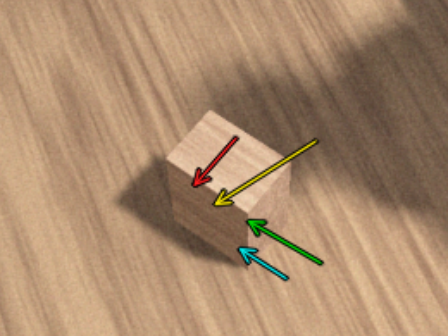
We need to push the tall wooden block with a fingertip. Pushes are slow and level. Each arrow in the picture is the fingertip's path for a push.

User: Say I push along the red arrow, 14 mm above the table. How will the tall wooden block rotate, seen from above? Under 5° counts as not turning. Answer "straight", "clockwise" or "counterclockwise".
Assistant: counterclockwise
